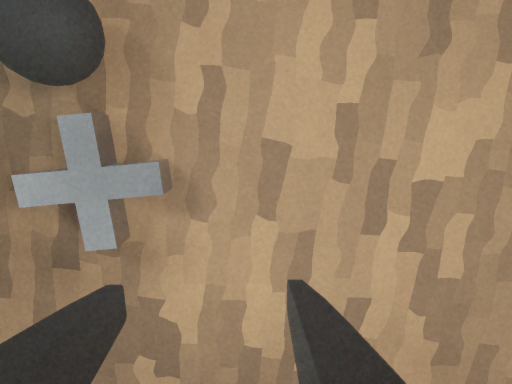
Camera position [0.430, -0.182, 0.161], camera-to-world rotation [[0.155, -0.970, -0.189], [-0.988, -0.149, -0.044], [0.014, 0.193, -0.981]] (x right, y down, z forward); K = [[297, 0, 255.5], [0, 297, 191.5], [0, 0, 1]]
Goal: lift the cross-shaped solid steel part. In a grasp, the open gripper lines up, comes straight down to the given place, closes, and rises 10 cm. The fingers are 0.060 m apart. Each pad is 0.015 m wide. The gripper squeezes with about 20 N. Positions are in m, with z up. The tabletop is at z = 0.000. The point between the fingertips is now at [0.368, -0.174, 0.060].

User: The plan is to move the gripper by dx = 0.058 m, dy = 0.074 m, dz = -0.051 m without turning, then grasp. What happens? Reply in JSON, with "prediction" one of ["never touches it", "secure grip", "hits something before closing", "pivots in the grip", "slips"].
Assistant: {"prediction": "secure grip"}

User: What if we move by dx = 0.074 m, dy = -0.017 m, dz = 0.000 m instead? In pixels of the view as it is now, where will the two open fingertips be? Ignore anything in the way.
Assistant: [194, 103] and [378, 99]

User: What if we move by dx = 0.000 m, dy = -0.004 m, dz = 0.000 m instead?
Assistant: [135, 302] and [297, 297]

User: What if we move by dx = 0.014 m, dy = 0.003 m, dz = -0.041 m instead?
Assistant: [154, 228] and [275, 225]

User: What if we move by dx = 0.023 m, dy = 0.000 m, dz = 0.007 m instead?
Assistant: [120, 251] and [301, 246]

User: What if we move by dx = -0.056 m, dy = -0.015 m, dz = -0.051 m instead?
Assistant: [181, 342] and [285, 339]

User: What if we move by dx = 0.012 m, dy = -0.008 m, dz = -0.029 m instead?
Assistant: [170, 245] and [300, 241]
